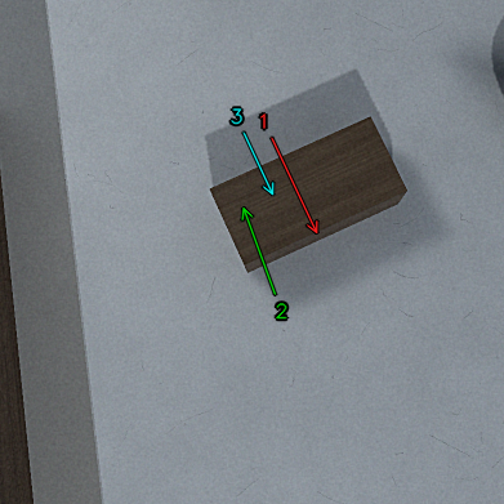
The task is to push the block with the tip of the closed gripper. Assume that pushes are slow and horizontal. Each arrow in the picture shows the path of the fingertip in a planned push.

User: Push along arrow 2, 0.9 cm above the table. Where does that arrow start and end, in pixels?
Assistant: From [275, 294] to [243, 208]

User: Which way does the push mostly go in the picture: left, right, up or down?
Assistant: up

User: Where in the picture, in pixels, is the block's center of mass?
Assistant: [307, 196]

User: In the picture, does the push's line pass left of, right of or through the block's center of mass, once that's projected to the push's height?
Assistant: Left of it

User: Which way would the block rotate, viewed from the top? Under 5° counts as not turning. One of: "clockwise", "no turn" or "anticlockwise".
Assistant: clockwise
